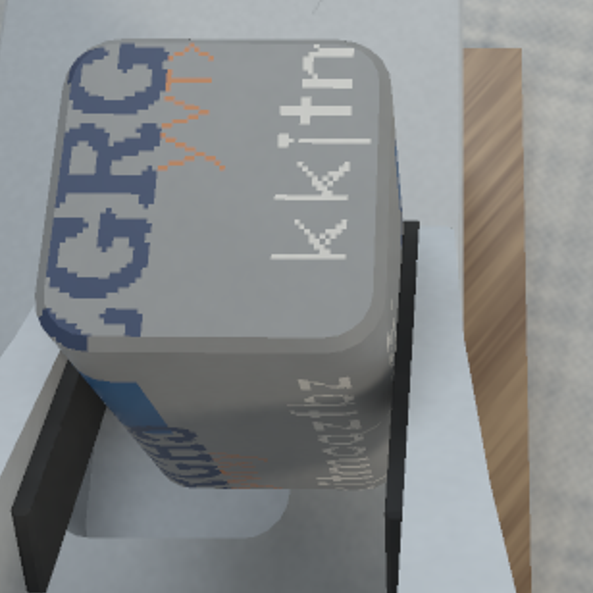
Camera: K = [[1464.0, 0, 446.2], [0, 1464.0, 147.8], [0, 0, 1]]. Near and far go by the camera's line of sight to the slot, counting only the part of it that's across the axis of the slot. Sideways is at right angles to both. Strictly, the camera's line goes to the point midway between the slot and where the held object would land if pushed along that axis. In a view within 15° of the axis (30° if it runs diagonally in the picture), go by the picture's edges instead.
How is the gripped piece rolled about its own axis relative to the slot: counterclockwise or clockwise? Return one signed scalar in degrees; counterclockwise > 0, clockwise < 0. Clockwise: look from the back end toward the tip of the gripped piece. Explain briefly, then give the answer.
Across its tip, its midline runs from (172, 367) to (399, 368)
Matched to the slot, that would run from (172, 367) to (399, 368)
So it's rolled about 0°
Final answer: 0

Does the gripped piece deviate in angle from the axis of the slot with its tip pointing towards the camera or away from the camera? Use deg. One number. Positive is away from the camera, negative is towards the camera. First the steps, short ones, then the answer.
Tip at (285, 368)
30 mm back along its center line: (225, 205)
If it were straight, that would be at (225, 205)
The difference has a component of 0.0 px towards the camera
At about 17.56 px/mm, that's 0.0 / 17.56 = 0.0 mm
Its back end leans asin(0.0 / 30) = 0° that way
Final answer: 0

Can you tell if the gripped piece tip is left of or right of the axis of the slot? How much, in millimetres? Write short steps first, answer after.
Tip at (285, 368), slot at (175, 417)
Gap along the axis ≈ 11.8 mm
Pushed straight in, it lands at (301, 410)
Its miss has a component of 114.8 px right
Scale that way ≈ 13.12 px/mm
Offset = 114.8 / 13.12 = 8.8 mm
Final answer: Right, 8.8 mm

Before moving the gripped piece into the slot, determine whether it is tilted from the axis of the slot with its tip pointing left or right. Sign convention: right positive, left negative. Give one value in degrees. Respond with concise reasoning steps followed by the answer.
Tip at (285, 368)
30 mm back along its center line: (225, 205)
If it were straight, that would be at (225, 205)
The difference has a component of 0.0 px right
At about 19.39 px/mm, that's 0.0 / 19.39 = 0.0 mm
Its back end leans asin(0.0 / 30) = 0° that way
Final answer: 0

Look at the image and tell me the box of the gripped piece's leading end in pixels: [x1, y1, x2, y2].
[161, 260, 401, 482]

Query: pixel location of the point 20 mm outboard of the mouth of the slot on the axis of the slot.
(122, 340)

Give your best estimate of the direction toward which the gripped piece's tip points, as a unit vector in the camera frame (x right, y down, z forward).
[0.00, 0.42, 0.91]

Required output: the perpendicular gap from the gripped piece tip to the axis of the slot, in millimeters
9.8 mm
